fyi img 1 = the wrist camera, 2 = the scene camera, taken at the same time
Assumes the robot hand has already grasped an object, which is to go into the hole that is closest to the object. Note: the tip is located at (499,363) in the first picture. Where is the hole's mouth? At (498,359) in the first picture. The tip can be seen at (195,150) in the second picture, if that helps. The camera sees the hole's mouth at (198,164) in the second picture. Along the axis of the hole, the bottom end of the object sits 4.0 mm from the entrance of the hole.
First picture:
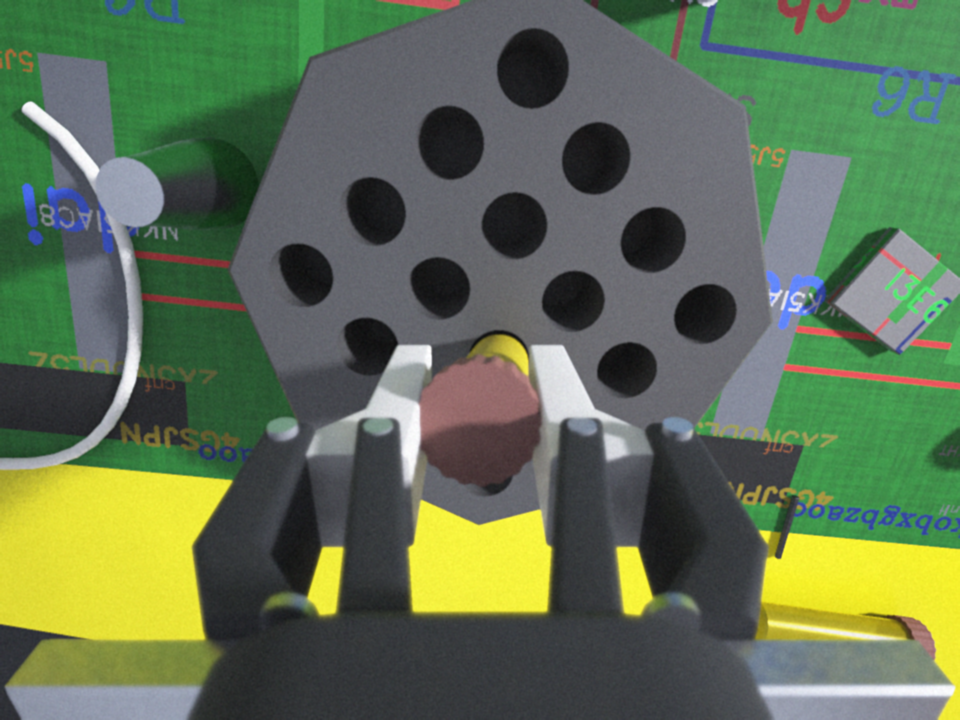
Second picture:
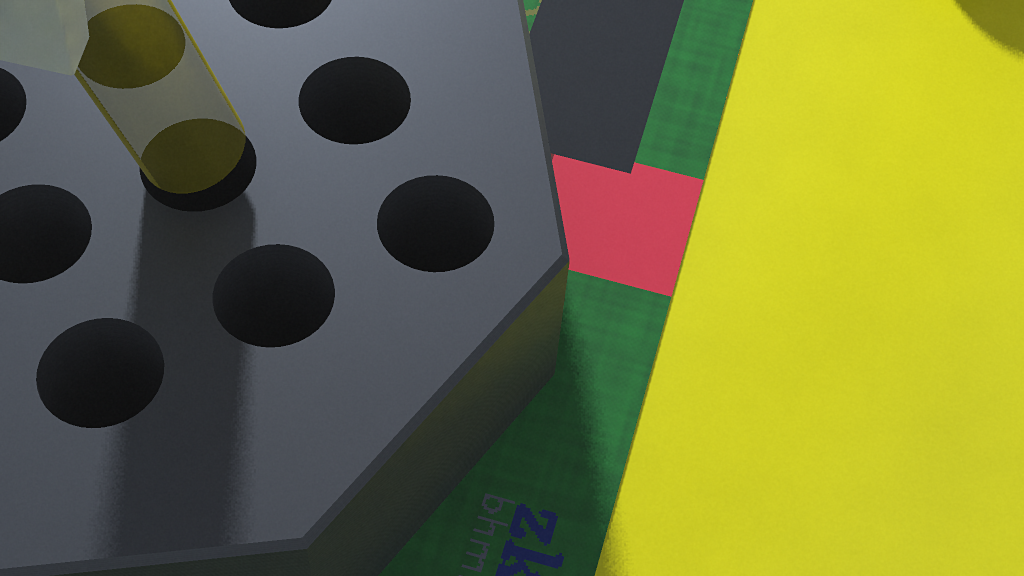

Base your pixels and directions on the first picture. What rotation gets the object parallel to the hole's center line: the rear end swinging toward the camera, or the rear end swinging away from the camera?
Away
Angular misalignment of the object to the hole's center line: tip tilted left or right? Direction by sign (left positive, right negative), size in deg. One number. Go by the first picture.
-4
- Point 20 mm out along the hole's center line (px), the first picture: (501,382)
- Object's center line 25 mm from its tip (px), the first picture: (494,375)
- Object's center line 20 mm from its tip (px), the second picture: (150,80)
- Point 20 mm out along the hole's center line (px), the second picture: (182,89)
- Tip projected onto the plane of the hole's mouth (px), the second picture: (198,164)
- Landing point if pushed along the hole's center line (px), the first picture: (498,359)
